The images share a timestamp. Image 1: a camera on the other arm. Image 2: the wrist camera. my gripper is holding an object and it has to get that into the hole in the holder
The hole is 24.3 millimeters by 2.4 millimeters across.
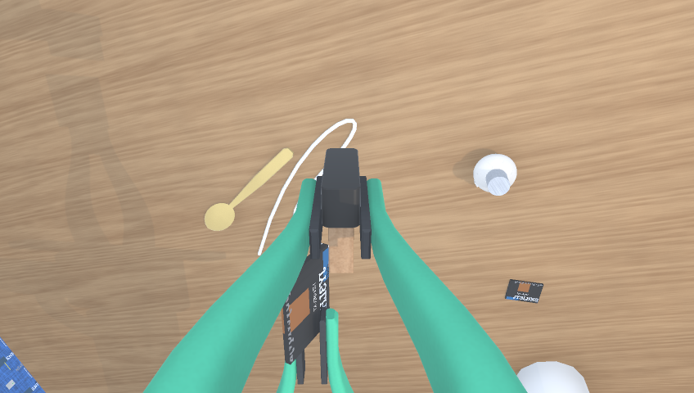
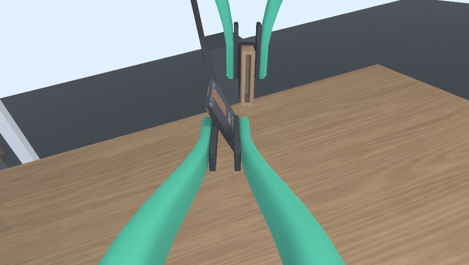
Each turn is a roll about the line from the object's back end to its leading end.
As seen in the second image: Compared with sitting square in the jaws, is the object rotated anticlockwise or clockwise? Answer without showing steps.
anticlockwise
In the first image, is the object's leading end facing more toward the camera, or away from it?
toward
